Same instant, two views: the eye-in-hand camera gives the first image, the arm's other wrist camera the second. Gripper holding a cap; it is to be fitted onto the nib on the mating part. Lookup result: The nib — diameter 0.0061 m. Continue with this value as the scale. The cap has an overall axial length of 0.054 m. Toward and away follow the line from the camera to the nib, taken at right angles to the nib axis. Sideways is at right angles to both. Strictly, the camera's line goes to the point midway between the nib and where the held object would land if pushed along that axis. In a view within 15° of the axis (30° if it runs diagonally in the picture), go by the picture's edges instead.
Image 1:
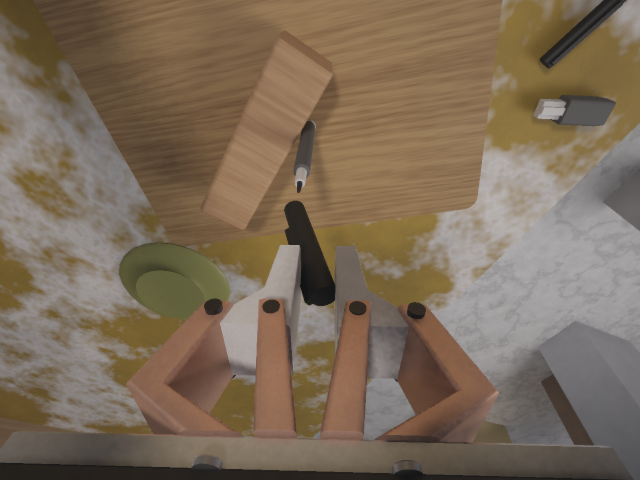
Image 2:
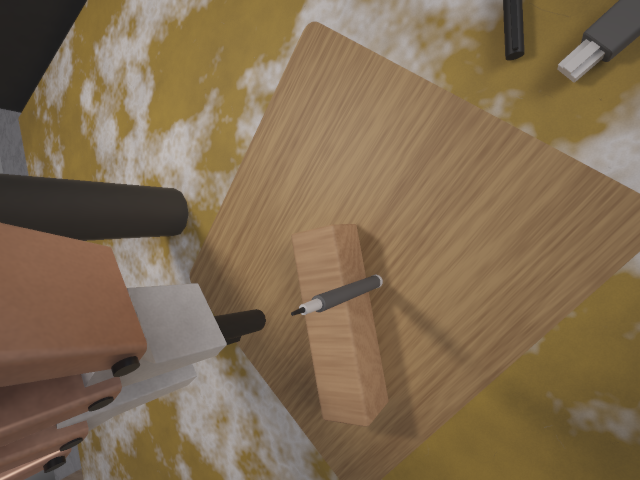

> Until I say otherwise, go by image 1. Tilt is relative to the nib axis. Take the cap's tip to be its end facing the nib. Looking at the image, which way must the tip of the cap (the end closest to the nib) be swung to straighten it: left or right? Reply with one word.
right

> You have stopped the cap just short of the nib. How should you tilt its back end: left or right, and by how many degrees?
Left, 16°

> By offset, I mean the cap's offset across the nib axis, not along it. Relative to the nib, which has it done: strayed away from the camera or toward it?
toward

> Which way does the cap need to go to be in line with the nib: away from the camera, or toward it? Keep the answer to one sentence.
It needs to go away from the camera.

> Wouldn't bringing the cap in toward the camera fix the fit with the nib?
No
